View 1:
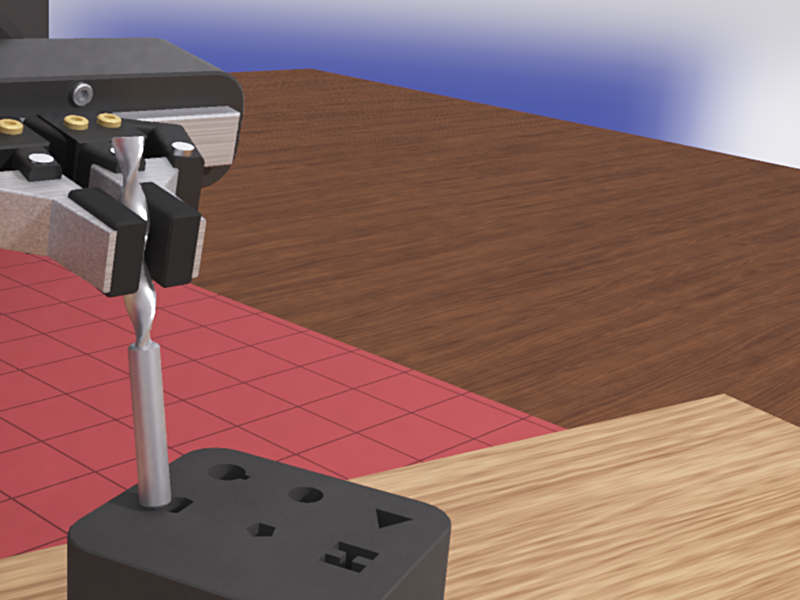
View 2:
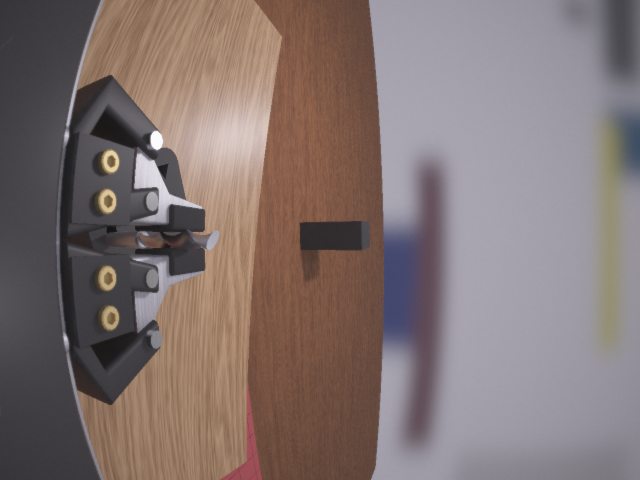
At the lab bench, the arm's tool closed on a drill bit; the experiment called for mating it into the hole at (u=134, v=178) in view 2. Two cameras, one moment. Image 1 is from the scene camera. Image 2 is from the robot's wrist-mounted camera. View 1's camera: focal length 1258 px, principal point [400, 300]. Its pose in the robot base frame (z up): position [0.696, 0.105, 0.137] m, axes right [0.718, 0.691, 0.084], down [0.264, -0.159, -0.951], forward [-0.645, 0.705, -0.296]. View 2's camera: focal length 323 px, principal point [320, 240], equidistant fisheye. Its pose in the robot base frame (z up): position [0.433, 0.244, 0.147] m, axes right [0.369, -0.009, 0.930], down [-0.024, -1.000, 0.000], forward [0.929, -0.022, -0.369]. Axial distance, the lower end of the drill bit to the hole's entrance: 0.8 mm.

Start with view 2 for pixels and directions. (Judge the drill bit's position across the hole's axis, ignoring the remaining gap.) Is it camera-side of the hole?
Yes.
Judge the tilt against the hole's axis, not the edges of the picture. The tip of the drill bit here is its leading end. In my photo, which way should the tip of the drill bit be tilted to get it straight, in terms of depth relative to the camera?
Toward the camera
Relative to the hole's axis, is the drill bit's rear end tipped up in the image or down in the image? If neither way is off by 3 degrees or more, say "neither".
neither
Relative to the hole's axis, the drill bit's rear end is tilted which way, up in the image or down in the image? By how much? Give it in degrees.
2 degrees up
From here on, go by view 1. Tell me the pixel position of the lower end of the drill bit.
[155, 504]
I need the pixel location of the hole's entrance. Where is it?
[305, 494]
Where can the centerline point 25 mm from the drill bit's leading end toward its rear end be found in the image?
[146, 382]
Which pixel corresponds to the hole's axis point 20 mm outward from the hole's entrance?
[311, 405]
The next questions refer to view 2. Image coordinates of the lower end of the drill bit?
[110, 239]
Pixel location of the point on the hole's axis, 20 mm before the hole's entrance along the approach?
[161, 172]
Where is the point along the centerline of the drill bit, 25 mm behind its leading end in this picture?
[134, 239]
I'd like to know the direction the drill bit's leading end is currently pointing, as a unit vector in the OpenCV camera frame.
[-0.85, 0.00, 0.52]
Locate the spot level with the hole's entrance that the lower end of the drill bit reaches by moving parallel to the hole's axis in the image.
[110, 239]
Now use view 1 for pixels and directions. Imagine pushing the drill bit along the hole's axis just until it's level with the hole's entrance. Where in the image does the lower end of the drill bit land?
[155, 507]
